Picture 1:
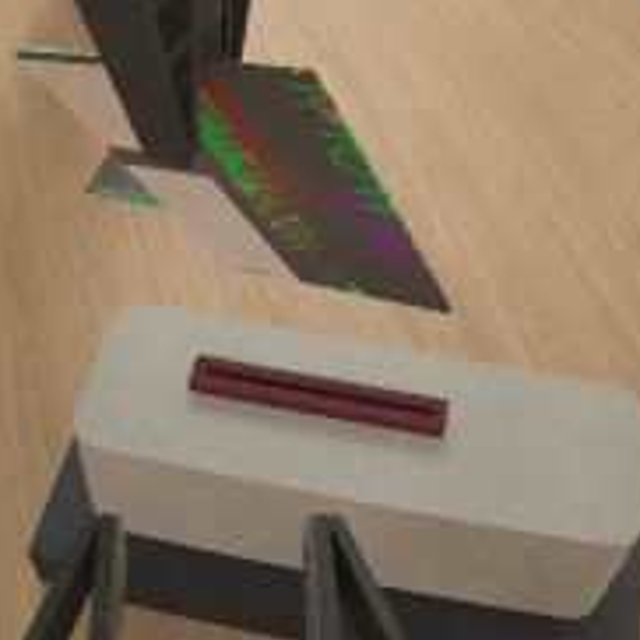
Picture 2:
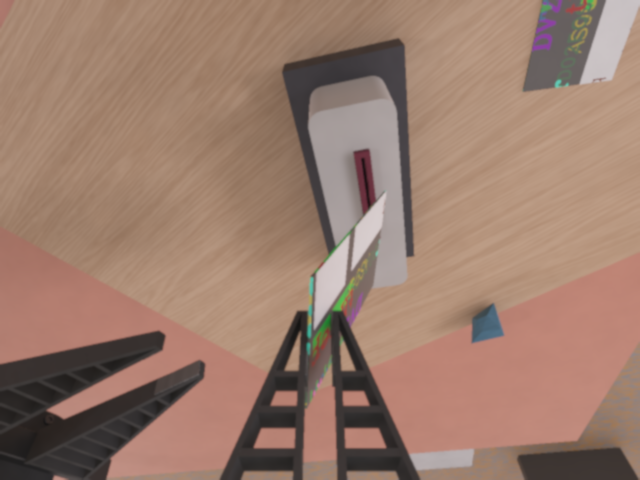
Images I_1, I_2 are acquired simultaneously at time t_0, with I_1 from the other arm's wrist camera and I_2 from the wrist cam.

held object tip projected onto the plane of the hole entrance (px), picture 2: (371, 202)
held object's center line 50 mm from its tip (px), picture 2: (346, 290)
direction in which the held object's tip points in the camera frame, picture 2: [0.40, -0.40, 0.83]
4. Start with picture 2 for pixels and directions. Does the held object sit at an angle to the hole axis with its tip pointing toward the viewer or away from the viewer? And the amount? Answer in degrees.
away, 20 deg
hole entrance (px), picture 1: (318, 390)
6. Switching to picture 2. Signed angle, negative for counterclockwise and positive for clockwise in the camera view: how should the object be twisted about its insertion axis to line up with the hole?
-12°
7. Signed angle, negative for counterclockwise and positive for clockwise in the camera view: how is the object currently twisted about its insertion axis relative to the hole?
12°
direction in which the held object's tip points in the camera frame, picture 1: [0.41, 0.38, 0.83]
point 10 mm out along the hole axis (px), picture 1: (320, 365)
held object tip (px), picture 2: (378, 240)
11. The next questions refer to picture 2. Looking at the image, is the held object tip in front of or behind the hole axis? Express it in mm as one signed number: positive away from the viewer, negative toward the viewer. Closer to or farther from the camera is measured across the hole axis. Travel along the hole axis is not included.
+1.5
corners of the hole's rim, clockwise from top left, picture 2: (360, 159), (364, 159), (374, 235), (371, 235)
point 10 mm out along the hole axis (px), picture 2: (370, 210)
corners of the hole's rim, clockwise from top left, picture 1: (209, 366), (432, 408), (431, 414), (206, 373)
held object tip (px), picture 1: (334, 288)
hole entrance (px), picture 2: (368, 200)
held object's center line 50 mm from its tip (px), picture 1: (242, 174)
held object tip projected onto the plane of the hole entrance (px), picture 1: (325, 387)
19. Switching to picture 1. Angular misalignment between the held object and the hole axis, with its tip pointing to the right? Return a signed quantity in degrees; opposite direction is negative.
+20
